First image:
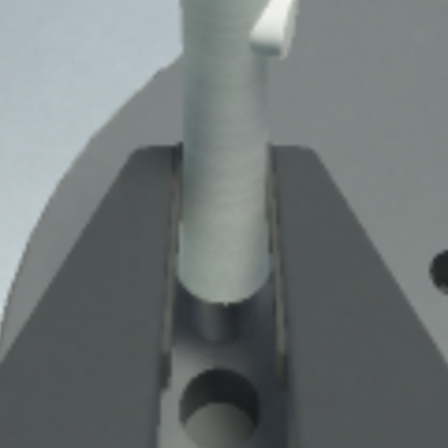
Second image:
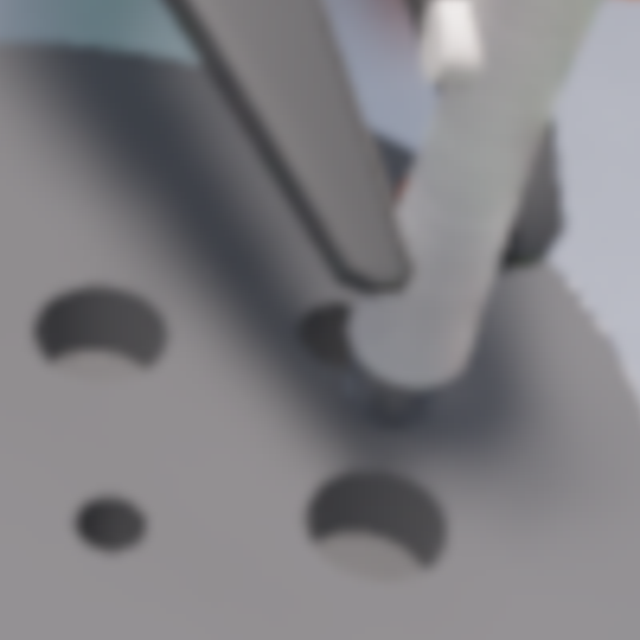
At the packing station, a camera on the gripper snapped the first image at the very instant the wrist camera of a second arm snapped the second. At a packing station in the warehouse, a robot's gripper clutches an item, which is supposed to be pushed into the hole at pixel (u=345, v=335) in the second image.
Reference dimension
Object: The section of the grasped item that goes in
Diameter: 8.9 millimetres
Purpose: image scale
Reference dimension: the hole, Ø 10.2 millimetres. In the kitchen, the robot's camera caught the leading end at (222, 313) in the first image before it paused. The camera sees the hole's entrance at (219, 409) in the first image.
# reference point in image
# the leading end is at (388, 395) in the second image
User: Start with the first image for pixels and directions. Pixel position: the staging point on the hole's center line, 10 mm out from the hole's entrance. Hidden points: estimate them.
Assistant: (219, 372)

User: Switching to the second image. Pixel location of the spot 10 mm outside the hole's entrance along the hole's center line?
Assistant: (359, 266)

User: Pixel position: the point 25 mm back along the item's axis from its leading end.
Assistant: (444, 241)

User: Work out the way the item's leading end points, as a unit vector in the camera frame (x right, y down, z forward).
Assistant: [-0.15, 0.53, 0.84]

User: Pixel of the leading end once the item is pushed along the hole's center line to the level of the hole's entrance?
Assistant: (384, 410)

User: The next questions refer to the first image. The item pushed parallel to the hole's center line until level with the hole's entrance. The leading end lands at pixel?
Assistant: (222, 321)

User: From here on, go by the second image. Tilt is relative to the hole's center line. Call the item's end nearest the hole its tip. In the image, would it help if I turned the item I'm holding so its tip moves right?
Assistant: Yes

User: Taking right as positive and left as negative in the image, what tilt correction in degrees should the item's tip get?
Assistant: 4°

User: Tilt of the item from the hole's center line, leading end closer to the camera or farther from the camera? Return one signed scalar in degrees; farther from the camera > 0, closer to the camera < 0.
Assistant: 8

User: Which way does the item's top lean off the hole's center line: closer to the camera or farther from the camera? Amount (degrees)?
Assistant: 8 degrees closer

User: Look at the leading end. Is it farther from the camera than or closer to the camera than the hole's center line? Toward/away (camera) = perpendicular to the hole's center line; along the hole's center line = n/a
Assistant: Closer

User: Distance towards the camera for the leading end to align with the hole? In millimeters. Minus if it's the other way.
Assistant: -9.6

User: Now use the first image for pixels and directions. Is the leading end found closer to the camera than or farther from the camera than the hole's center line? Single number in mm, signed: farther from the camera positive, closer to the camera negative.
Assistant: 11.1

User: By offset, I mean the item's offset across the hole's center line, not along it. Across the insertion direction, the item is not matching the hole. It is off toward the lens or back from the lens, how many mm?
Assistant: Back from the lens, 11.1 mm.
